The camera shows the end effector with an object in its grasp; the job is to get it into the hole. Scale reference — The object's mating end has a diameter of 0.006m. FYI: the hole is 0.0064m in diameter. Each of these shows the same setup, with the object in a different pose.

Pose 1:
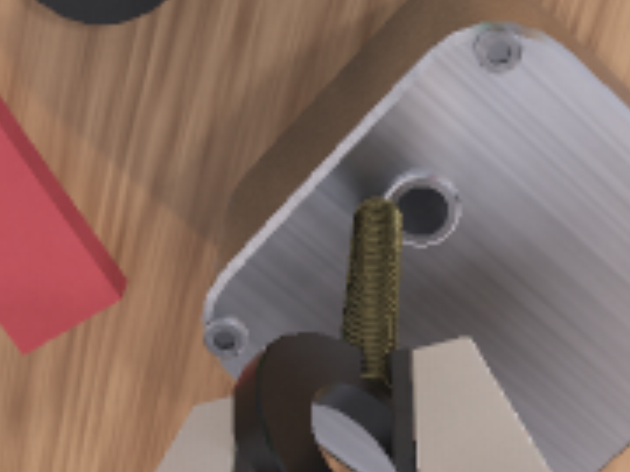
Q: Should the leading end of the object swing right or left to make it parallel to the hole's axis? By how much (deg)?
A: 5 degrees left

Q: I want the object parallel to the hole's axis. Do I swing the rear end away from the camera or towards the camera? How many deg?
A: 9 degrees towards

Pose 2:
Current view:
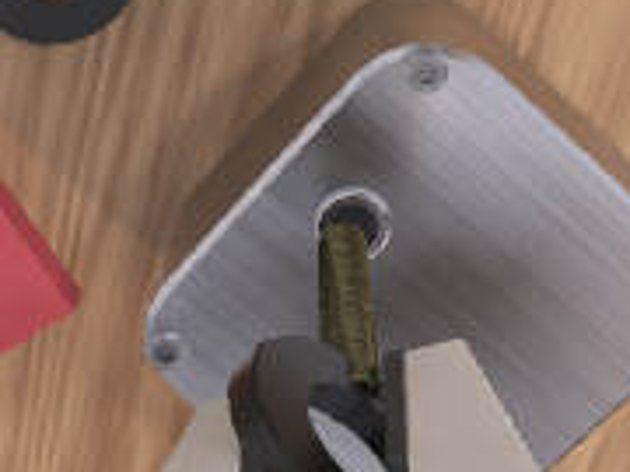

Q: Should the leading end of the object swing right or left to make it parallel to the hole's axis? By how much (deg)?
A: 1 degree right

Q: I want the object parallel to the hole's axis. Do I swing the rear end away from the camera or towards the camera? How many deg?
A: 4 degrees towards

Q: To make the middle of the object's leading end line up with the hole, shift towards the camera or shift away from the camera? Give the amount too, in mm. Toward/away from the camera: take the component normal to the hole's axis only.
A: 0.8 mm towards

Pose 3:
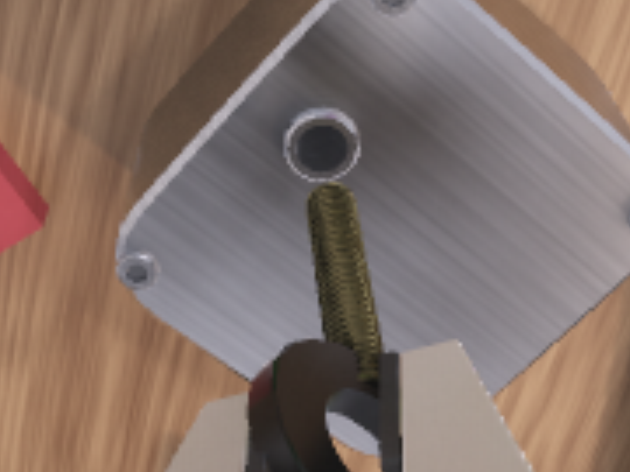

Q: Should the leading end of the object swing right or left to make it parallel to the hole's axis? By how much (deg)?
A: 3 degrees right

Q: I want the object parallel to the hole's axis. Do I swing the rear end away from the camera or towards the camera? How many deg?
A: 8 degrees towards

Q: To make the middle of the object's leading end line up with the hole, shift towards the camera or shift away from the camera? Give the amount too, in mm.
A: 2.6 mm towards

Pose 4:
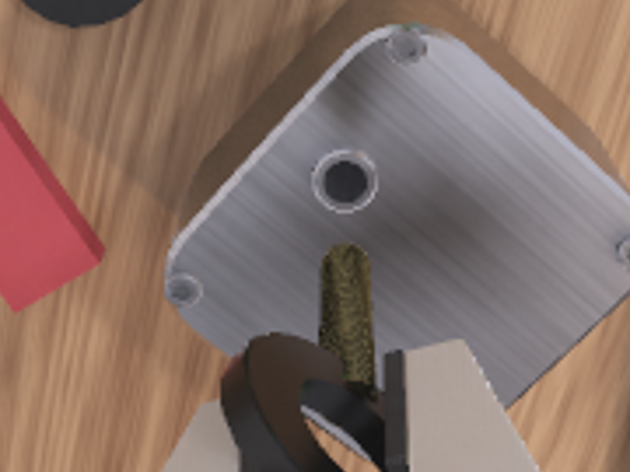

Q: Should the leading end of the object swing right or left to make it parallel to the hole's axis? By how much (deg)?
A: 0 degrees

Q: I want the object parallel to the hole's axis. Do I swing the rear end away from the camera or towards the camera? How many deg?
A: 0 degrees

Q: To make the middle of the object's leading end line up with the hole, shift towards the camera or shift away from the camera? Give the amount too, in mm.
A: 0.0 mm

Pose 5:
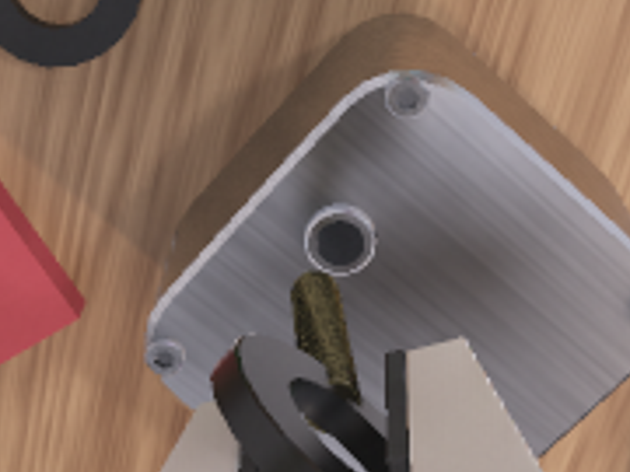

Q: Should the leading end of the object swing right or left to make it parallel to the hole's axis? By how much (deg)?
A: 4 degrees right

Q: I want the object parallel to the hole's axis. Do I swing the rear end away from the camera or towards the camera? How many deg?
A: 5 degrees away

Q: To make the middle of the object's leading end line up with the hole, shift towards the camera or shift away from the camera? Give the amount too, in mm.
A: 1.4 mm towards

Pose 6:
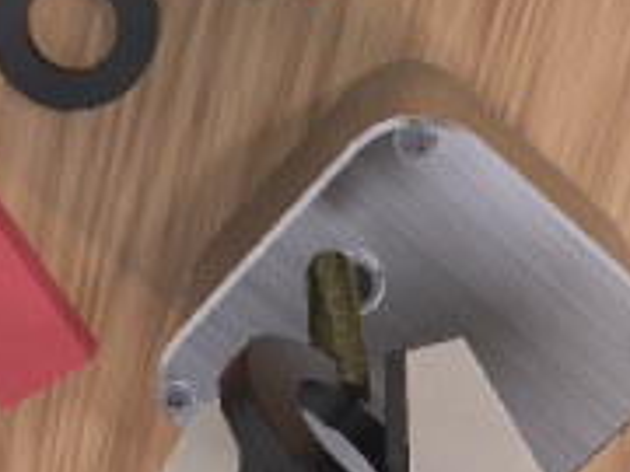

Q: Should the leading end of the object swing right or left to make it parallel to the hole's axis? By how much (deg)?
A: 3 degrees right

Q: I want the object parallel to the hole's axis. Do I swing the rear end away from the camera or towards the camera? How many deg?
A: 1 degree towards

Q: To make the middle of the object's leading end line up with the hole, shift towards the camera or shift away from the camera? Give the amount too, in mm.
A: 6.8 mm away
